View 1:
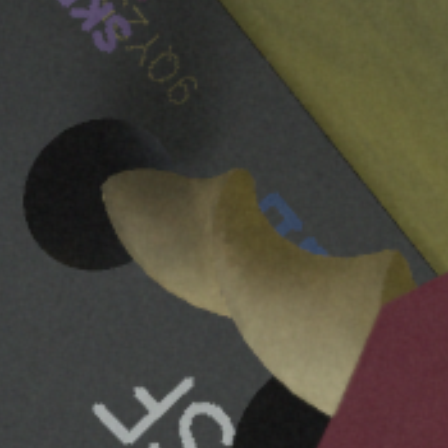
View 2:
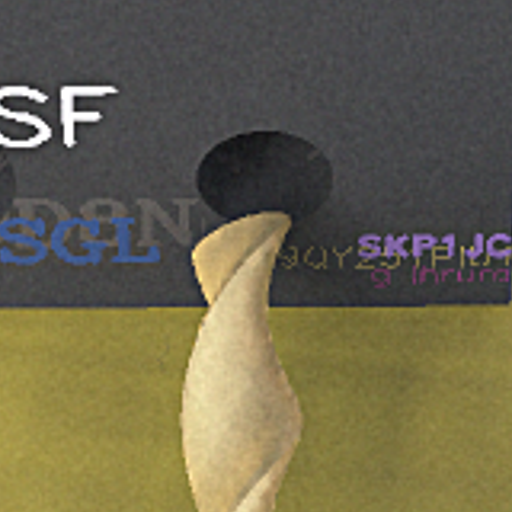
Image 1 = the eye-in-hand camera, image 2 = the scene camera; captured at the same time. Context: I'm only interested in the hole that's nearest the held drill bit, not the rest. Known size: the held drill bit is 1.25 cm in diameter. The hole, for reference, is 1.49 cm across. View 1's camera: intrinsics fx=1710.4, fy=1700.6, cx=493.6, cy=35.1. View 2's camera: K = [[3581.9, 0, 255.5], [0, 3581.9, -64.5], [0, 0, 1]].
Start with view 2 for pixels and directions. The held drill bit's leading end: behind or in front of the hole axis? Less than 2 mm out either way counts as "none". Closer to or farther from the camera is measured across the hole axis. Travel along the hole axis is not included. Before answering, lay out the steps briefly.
View 2: leading end at (241, 239), hole at (264, 179)
View 1: leading end at (164, 200), hole at (101, 195)
Let g be the gap along the axis, d the offset away from view 2's camera, and s the offset to the right in view 2
s ≈ -2.6 mm
In view 2 it looks 6.4 mm out along the axis: 0.72 g + 0.7 d = 6.4
In view 1 it looks -3.0 mm across the axis (down is positive): -0.98 d - 0.2 s = -3.0
Solving: g = 5.4 mm, d = 3.6 mm
Answer: Behind
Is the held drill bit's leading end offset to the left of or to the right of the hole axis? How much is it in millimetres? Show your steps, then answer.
Leading end at (241, 239), hole at (264, 179)
Gap along the axis ≈ 5.5 mm
Pushed straight in, it lands at (241, 202)
Its miss has a component of 23.5 px to the left
Scale that way ≈ 9.21 px/mm
Offset = 23.5 / 9.21 = 2.6 mm
Answer: 2.6 mm left
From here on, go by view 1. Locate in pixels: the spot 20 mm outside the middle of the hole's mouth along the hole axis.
(167, 243)
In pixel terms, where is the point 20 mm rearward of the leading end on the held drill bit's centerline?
(238, 249)
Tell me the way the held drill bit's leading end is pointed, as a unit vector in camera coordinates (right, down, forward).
[-0.48, -0.12, 0.87]
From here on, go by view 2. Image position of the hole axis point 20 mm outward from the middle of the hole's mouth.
(265, 317)
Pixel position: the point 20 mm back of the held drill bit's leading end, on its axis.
(241, 380)
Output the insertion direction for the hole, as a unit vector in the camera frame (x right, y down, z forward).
[0.00, -0.67, 0.74]
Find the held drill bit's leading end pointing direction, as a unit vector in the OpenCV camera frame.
[-0.01, -0.67, 0.74]
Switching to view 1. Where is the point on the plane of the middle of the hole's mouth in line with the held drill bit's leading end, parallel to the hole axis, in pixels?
(146, 189)
